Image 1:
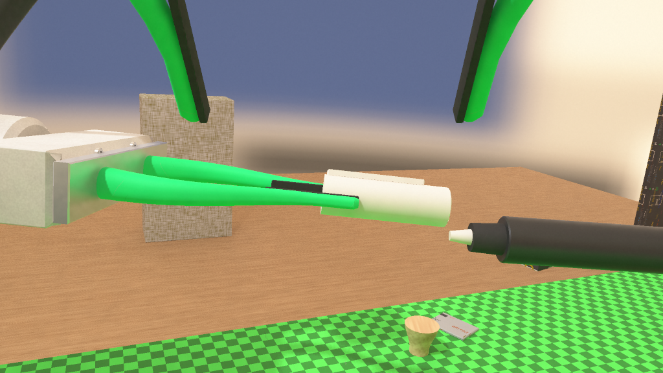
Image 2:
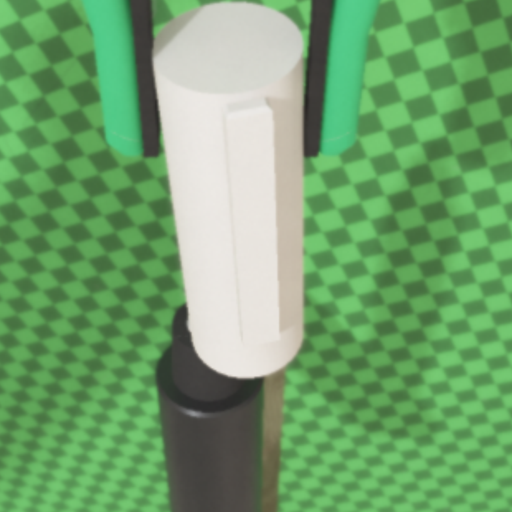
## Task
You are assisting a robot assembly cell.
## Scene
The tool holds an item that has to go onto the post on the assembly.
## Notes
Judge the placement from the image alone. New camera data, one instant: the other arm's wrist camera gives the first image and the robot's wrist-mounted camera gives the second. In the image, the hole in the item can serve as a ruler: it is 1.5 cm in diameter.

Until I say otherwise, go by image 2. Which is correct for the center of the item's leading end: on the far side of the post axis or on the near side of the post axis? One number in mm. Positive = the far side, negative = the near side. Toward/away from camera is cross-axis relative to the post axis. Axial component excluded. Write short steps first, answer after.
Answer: Image 2: leading end at (247, 332), post at (205, 287)
Image 1: leading end at (445, 207), post at (449, 235)
Let g be the gap along the axis, d the offset away from image 2's camera, and s the offset to the right in image 2
s ≈ 6.7 mm
In image 2 it looks -7.5 mm out along the axis: 0.68 g + 0.74 d - 0.02 s = -7.5
In image 1 it looks 2.3 mm out along the axis: 0.97 g + 0.05 d + 0.22 s = 2.3
Solving: g = 1.4 mm, d = -11.3 mm
Answer: -11.3
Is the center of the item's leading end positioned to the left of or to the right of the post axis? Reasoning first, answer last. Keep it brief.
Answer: Leading end at (247, 332), post at (205, 287)
Gap along the axis ≈ 1.4 mm
Pushed straight on, it lands at (247, 338)
Its miss has a component of 40.5 px right
Scale that way ≈ 6.07 px/mm
Offset = 40.5 / 6.07 = 6.7 mm
Answer: Right
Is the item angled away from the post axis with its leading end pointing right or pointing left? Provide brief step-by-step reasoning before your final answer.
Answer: Leading end at (247, 332)
50 mm back along its center line: (229, 82)
If it were straight, that would be at (247, 70)
The difference has a component of 18.6 px left
At about 8.21 px/mm, that's 18.6 / 8.21 = 2.3 mm
Its back end leans asin(2.3 / 50) = 3° that way, so its leading end points right
Answer: Right
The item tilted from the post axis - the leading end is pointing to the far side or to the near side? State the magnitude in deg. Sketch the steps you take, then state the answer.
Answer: Leading end at (247, 332)
50 mm back along its center line: (229, 82)
If it were straight, that would be at (247, 70)
The difference has a component of 10.8 px to the near side
At about 4.84 px/mm, that's 10.8 / 4.84 = 2.2 mm
Its back end leans asin(2.2 / 50) = 3° that way, so its leading end points to the far side
Answer: Far side, 3°
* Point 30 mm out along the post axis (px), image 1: (381, 230)
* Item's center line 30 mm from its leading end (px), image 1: (379, 200)
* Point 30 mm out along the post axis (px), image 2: (199, 149)
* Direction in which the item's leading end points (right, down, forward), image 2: [0.06, 0.65, 0.76]
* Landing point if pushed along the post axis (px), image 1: (448, 207)
